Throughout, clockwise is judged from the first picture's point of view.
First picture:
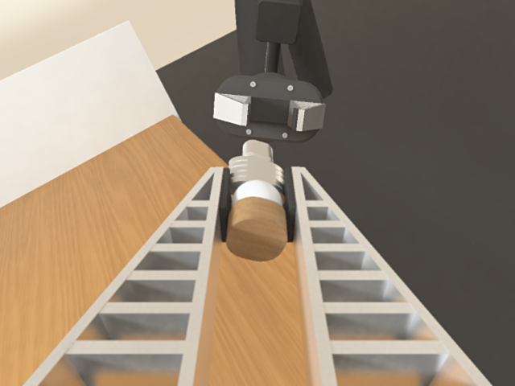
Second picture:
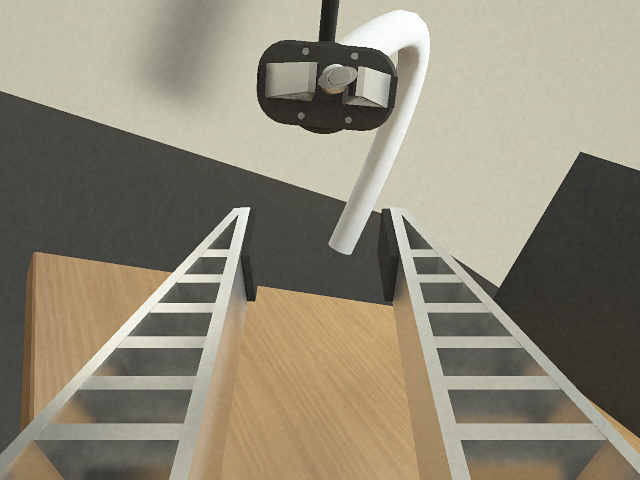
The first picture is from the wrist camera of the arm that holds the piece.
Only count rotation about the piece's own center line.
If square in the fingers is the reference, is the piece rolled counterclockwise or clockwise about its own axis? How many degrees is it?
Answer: Clockwise, 19°
